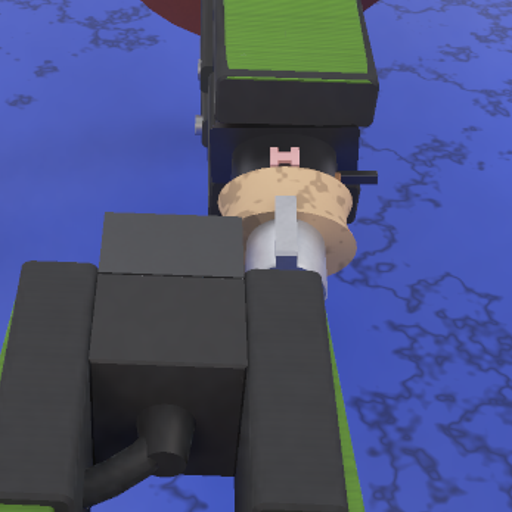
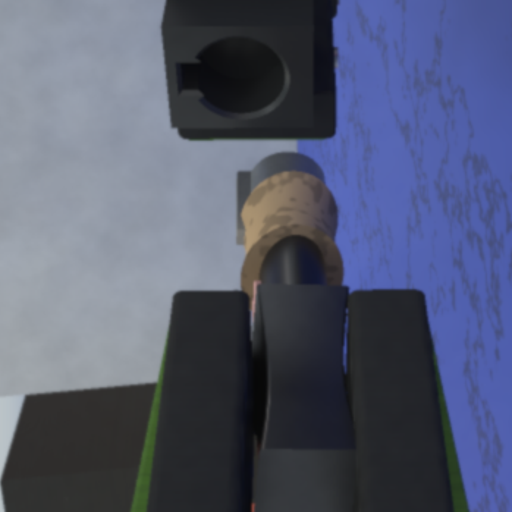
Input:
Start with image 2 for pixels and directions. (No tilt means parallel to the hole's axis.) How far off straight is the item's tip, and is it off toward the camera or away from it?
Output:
3°, toward the camera
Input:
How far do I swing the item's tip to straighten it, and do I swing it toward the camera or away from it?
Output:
3°, away from the camera
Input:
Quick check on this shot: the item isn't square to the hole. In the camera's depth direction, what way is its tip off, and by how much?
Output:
Toward the camera, 3°
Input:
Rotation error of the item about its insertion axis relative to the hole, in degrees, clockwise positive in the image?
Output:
+5
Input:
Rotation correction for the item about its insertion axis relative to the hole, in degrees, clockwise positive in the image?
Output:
-5
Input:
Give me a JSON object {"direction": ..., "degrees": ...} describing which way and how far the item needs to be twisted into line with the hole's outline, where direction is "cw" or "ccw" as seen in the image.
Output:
{"direction": "ccw", "degrees": 5}
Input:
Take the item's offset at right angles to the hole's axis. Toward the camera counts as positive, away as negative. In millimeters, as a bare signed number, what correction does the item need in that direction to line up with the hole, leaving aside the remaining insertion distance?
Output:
17
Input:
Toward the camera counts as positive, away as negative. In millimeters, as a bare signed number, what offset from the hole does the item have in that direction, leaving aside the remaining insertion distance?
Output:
-17
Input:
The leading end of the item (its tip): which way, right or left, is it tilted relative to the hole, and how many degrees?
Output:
Left, 2°
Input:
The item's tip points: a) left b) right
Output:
a
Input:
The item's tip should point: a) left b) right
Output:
b
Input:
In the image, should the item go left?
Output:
Yes
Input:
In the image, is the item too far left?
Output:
No
